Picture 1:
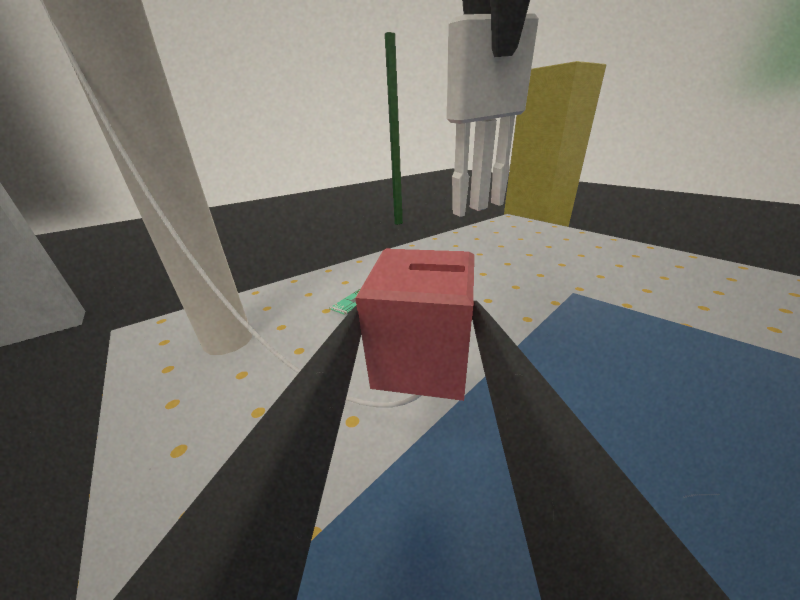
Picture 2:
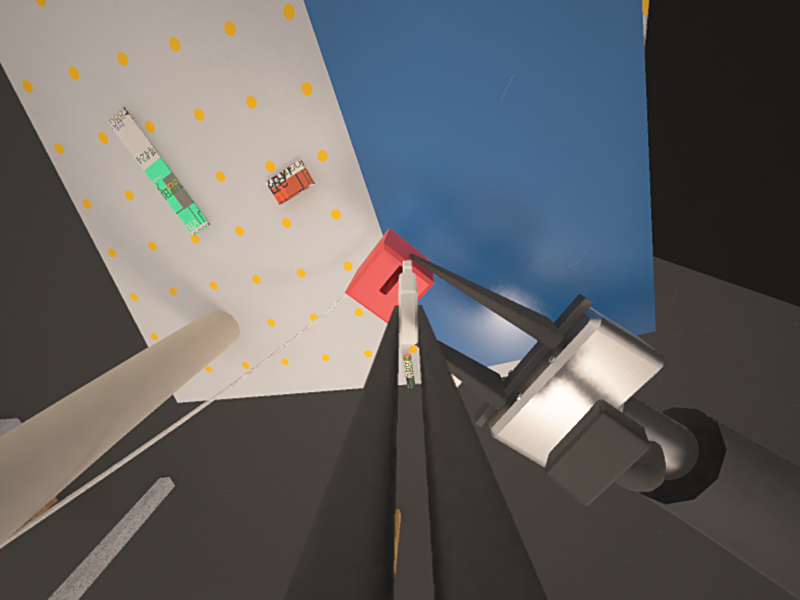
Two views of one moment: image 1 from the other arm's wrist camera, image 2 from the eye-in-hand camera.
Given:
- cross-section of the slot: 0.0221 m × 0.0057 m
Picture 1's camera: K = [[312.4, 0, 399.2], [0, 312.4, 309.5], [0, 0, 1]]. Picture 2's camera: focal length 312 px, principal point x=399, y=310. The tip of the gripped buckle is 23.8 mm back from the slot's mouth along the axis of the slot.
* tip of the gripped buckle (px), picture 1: x=478, y=208
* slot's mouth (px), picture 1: x=436, y=267
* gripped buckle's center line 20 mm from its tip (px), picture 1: x=484, y=143
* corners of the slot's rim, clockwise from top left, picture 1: x=410, y=263, x=465, y=265, x=464, y=272, x=407, y=269
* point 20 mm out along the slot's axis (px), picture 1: x=437, y=217
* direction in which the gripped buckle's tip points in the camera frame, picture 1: [0.07, 0.79, 0.60]
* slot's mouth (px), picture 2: x=392, y=280
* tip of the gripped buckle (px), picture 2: x=407, y=277
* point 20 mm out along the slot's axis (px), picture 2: x=390, y=292
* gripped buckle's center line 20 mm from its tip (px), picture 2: x=407, y=291
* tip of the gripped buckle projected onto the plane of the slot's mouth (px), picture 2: x=408, y=264
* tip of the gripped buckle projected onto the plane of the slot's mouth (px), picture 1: x=472, y=270
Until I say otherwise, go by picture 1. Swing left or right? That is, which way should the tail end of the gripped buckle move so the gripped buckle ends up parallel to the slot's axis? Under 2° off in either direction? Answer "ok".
ok
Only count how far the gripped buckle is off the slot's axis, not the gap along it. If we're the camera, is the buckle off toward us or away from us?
toward us
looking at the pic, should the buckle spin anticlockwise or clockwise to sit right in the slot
clockwise
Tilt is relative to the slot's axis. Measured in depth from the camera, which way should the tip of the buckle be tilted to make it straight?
Toward the camera
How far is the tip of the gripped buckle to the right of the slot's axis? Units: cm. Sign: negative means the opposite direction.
1.41
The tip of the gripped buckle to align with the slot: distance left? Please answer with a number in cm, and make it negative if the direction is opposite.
1.41
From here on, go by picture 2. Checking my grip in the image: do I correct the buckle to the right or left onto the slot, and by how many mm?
Left, 8.3 mm
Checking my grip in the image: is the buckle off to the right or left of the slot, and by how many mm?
Right, 8.3 mm
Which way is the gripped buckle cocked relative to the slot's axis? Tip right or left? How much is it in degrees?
2° left
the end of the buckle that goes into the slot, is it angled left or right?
left
